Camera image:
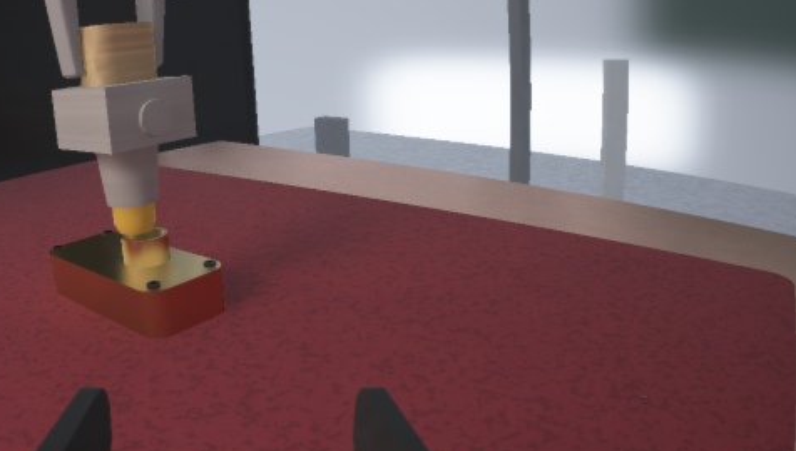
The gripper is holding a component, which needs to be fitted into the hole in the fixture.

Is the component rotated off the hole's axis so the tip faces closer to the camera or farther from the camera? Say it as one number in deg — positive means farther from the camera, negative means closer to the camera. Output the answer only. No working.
0
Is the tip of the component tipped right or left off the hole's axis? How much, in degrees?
0°
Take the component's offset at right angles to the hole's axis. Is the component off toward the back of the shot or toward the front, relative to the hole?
Toward the front
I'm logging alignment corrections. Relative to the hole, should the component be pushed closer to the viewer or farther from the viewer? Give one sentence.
It should be pushed farther from the viewer.
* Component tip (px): (136, 230)
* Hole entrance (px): (144, 234)
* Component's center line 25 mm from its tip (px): (128, 164)
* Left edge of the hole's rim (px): (124, 236)
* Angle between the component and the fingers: 0°
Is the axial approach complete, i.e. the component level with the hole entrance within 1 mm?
No
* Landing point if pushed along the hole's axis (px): (138, 248)
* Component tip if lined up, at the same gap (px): (142, 216)
